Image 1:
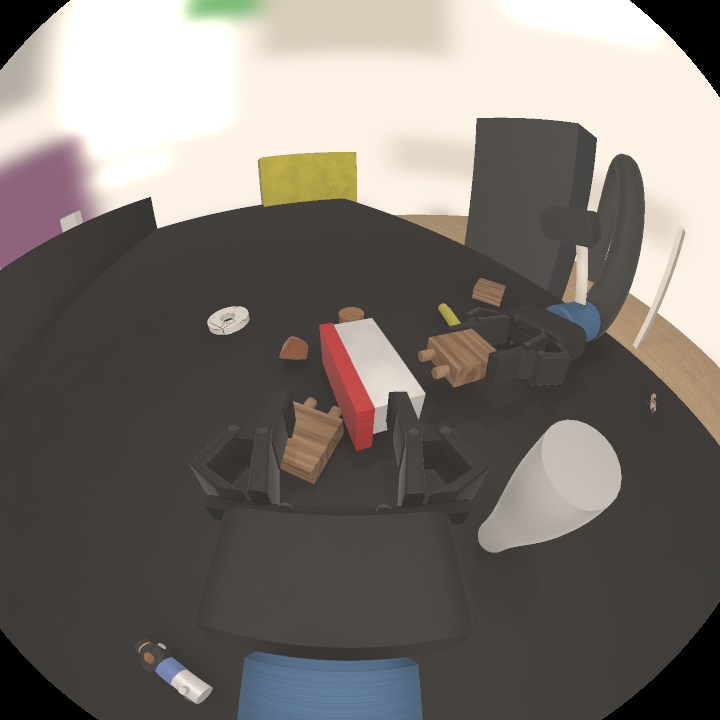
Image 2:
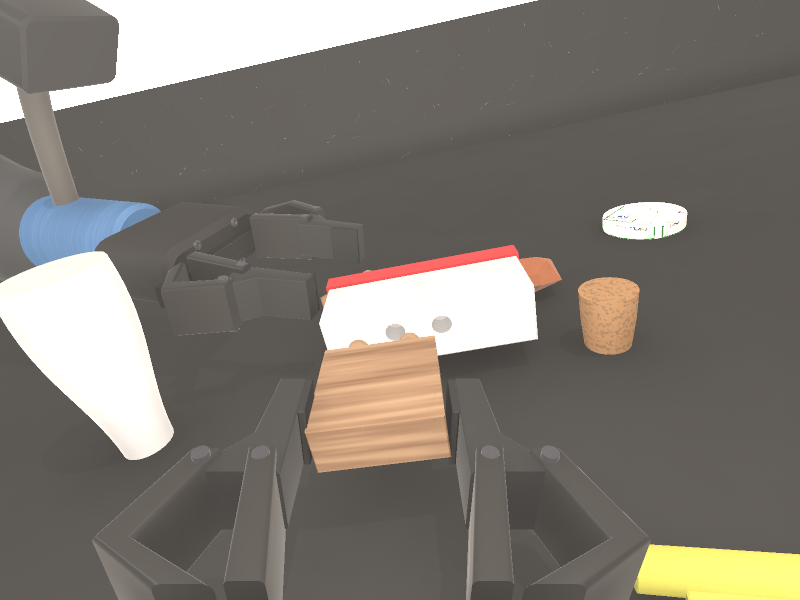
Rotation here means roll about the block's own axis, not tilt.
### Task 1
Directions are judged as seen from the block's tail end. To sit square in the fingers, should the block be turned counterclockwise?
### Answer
No
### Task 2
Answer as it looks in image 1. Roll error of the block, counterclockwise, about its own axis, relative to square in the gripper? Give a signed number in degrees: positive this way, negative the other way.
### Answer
-9
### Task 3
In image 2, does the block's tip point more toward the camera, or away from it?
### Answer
Away
